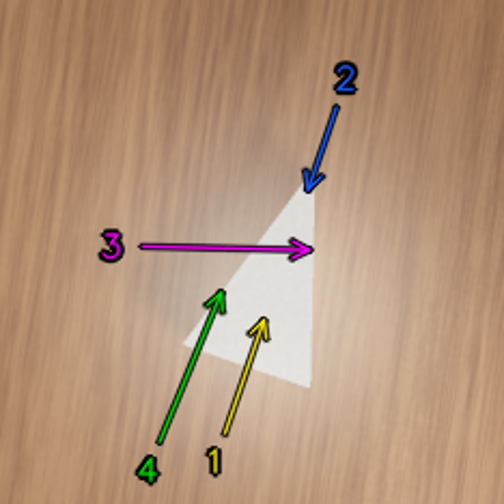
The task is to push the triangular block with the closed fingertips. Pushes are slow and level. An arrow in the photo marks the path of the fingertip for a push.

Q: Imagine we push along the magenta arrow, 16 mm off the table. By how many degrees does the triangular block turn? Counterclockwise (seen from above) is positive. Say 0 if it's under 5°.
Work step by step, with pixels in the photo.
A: The push goes from (141, 246) to (309, 250).
In the photo, it goes mostly right.
The center of mass is at (269, 300).
The push's line passes above the center of mass.
Pushing right, above the center of mass, turns it clockwise.
Answer: -38
